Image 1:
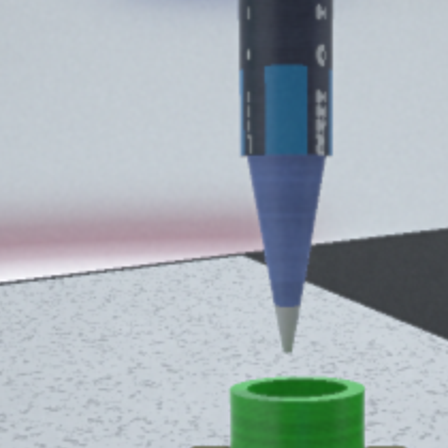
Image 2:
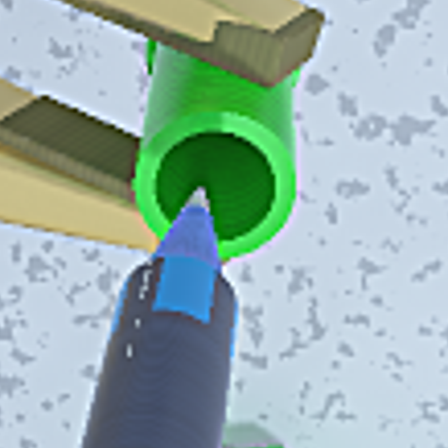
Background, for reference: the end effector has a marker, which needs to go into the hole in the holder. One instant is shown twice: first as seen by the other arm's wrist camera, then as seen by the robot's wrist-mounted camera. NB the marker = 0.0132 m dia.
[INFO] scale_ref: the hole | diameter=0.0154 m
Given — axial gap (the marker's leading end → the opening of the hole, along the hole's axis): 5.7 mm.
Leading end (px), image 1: (287, 352)
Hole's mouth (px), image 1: (297, 387)
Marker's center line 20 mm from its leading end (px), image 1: (286, 216)
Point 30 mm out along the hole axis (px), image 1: (294, 187)
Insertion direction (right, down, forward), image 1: [0.01, 0.99, 0.13]
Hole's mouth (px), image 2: (215, 187)
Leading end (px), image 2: (199, 193)
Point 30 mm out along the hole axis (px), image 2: (206, 306)
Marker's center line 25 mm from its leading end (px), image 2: (180, 293)
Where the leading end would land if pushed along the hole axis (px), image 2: (201, 173)
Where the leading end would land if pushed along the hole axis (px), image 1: (288, 390)

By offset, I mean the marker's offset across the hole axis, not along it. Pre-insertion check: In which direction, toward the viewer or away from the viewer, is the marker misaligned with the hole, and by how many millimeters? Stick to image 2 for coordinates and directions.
Toward the viewer, 1.7 mm

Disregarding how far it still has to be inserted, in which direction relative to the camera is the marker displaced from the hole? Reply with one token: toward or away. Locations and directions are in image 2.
toward

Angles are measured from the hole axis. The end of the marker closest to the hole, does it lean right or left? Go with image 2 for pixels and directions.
It leans right.

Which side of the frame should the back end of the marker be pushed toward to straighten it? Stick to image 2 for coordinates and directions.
Right

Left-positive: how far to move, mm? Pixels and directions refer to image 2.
-1.8 mm
